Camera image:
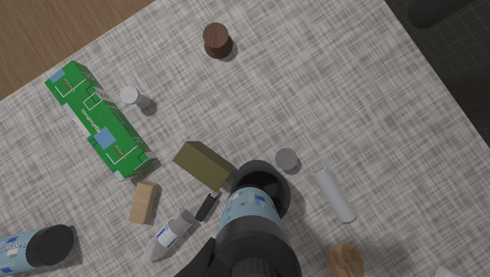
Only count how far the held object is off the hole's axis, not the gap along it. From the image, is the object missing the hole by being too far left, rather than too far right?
Yes
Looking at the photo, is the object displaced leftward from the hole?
Yes
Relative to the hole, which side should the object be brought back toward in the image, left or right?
Right
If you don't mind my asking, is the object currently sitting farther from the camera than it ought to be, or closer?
farther
